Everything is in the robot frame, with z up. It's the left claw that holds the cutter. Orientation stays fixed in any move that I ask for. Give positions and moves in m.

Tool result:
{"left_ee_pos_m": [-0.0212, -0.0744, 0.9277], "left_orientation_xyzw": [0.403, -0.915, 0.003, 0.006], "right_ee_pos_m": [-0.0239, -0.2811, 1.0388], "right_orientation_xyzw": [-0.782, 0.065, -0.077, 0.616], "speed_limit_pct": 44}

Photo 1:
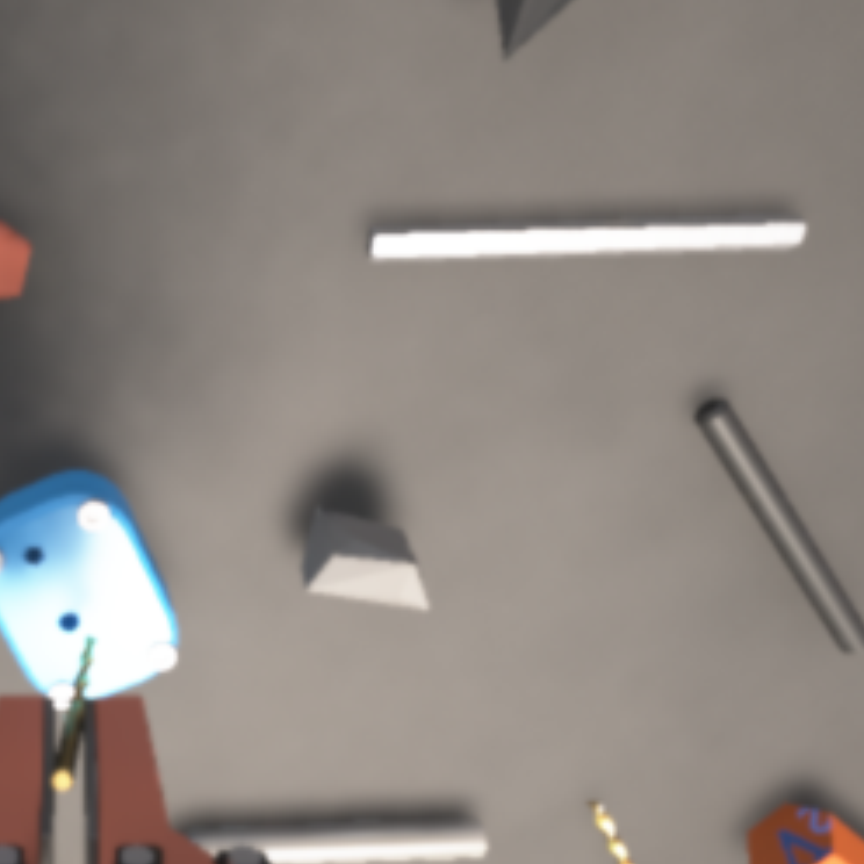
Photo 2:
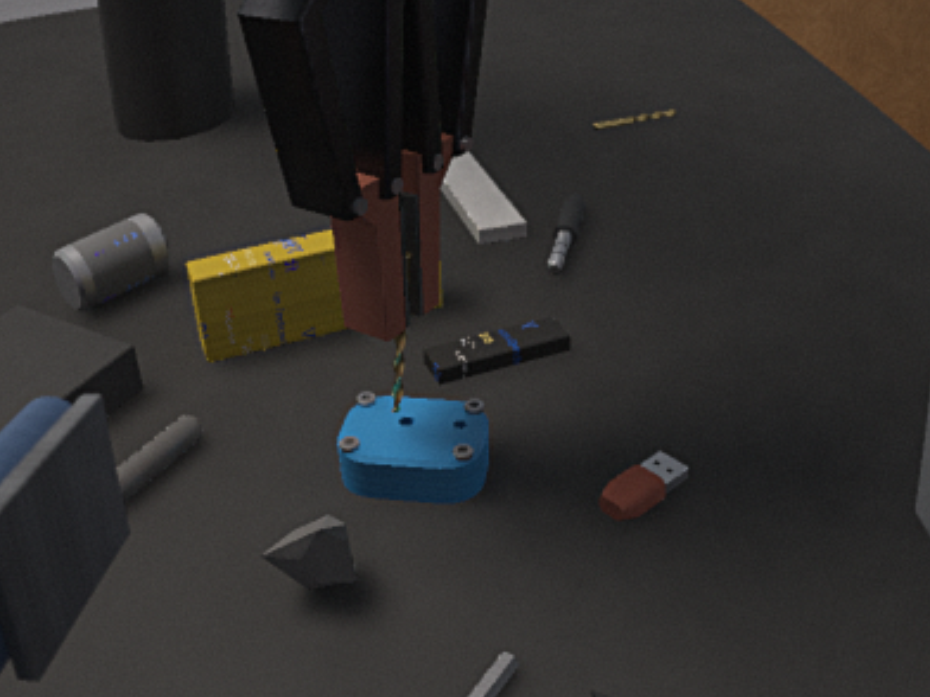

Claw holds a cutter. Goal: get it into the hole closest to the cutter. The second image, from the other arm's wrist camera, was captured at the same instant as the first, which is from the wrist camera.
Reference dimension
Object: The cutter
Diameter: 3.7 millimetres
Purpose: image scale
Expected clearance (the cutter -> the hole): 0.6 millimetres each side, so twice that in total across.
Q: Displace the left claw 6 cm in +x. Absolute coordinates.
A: [0.0388, -0.0744, 0.9277]
